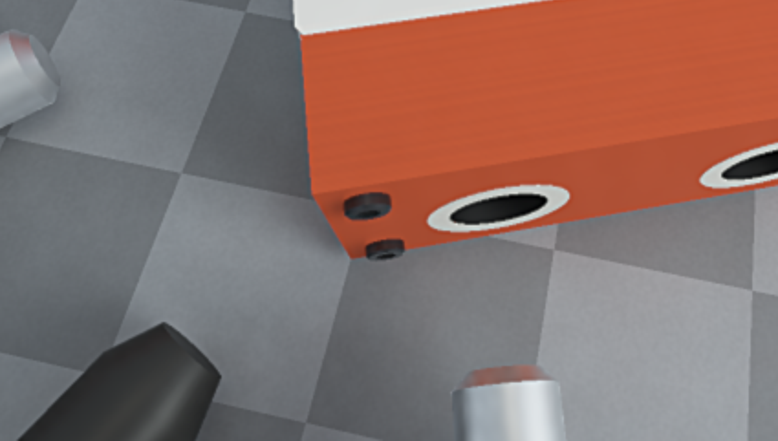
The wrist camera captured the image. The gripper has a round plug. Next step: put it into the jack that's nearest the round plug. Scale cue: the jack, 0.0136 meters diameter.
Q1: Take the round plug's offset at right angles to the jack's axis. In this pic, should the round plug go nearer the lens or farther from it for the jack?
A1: Farther
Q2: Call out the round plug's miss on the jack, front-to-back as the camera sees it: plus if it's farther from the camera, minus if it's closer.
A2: -2 mm
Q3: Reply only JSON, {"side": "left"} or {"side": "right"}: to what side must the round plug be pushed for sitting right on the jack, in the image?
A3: {"side": "right"}
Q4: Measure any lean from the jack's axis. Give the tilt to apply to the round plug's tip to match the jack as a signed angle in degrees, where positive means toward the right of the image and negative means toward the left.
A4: -5.1°
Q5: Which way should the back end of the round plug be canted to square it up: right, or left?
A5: It should be canted right.
